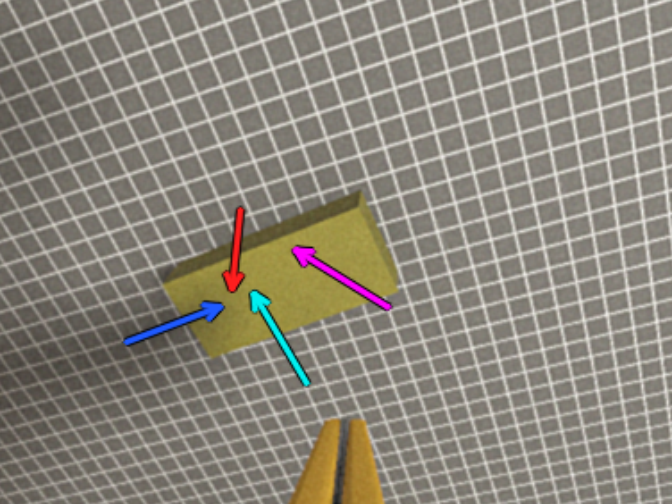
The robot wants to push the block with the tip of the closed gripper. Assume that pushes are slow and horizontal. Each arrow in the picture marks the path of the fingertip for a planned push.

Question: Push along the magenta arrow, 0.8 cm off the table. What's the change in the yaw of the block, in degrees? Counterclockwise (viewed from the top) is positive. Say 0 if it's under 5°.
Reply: 34
